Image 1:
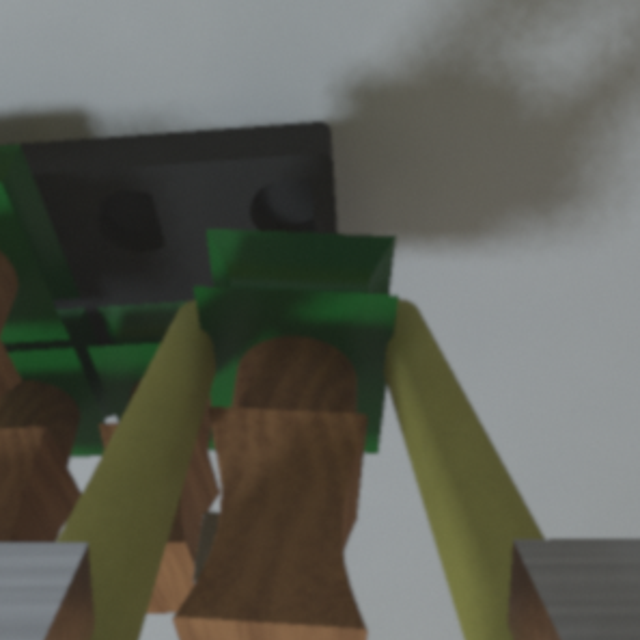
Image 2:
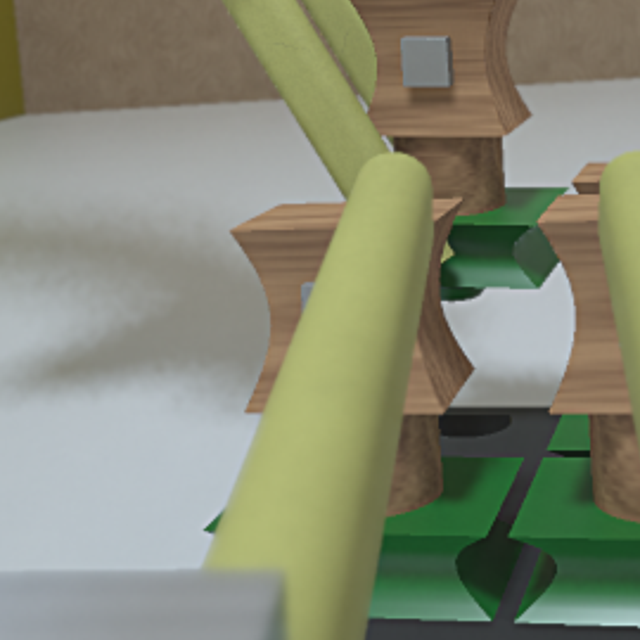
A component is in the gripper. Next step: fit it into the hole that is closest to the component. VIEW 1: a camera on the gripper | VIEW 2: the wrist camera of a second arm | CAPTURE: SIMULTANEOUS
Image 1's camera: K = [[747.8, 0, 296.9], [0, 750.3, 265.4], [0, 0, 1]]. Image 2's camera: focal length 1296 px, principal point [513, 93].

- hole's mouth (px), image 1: [290, 212]
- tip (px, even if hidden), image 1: [303, 295]
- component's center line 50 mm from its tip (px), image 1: [283, 541]
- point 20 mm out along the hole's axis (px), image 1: [290, 273]
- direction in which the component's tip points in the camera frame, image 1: [0.06, -0.70, 0.71]
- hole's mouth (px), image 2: [471, 422]
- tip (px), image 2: [456, 293]
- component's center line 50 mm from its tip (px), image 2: [443, 70]
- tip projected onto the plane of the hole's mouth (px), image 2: [465, 418]
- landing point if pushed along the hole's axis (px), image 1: [302, 204]
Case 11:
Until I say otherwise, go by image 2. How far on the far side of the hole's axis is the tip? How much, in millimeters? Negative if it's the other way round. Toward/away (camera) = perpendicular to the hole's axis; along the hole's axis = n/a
3.1
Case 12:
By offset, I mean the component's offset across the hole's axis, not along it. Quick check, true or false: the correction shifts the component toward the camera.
True
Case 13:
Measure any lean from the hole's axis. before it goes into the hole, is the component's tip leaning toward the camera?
no
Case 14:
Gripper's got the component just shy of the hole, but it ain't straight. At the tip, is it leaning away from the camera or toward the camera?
Away
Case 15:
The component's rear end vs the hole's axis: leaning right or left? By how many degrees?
right, 0.6°
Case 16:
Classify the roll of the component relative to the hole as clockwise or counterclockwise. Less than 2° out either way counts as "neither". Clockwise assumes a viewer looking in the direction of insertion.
clockwise
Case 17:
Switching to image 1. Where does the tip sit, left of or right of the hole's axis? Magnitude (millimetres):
right, 2.6 mm
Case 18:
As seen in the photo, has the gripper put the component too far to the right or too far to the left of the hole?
It has put it too far to the right.
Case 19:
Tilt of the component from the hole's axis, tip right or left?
right
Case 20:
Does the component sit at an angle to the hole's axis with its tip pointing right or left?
right
